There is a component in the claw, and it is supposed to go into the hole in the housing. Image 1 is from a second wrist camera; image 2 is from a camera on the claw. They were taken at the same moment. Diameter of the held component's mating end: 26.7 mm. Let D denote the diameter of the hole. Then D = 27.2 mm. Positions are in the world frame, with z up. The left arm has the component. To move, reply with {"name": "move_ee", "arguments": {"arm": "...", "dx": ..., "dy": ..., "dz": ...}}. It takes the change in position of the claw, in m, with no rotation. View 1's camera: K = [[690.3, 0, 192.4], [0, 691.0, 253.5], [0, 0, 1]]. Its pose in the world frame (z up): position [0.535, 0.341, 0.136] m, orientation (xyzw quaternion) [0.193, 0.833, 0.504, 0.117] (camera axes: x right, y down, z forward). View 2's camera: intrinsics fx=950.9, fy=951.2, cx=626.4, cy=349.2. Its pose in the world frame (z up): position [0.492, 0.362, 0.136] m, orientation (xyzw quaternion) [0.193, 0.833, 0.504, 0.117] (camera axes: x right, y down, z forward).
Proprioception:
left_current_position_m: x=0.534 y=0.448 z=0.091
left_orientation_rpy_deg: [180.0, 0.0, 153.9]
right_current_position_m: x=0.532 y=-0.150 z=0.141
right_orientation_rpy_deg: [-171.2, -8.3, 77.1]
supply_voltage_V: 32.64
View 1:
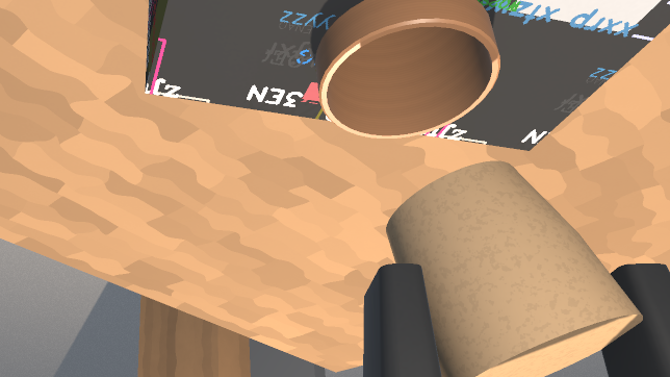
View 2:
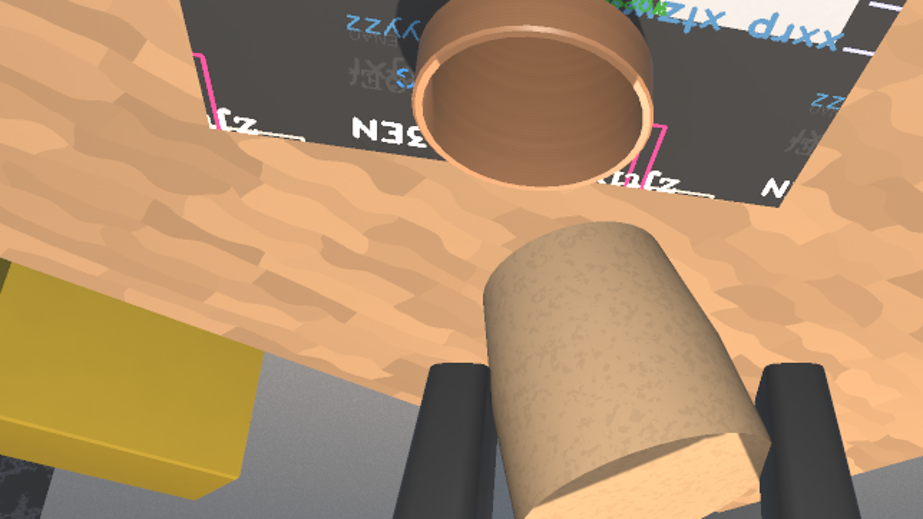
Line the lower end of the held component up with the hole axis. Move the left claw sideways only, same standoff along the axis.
{"name": "move_ee", "arguments": {"arm": "left", "dx": 0.003, "dy": -0.007, "dz": 0.000}}
